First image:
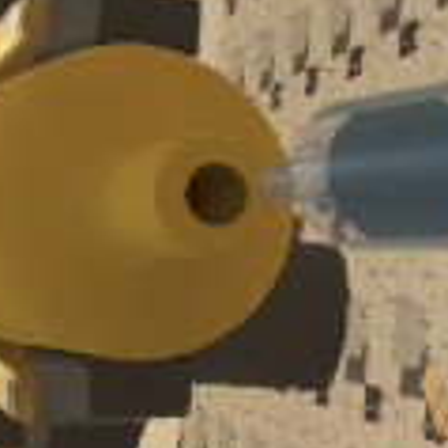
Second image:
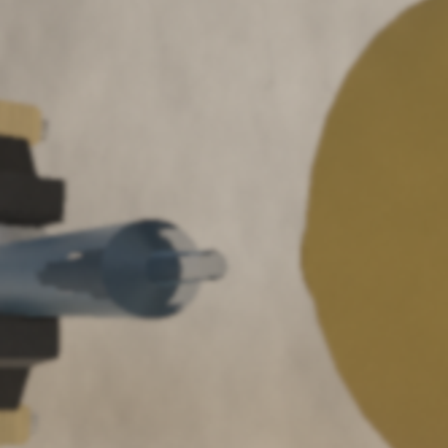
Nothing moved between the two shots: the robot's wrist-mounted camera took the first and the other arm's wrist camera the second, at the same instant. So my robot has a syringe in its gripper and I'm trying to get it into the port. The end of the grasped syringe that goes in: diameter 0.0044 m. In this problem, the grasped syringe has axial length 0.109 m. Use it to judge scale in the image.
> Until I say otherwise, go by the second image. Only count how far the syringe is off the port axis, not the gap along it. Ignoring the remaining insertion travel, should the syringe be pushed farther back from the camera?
Yes.

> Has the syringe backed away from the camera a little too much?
No

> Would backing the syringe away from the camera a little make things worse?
No

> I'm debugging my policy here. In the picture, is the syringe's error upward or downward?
Upward
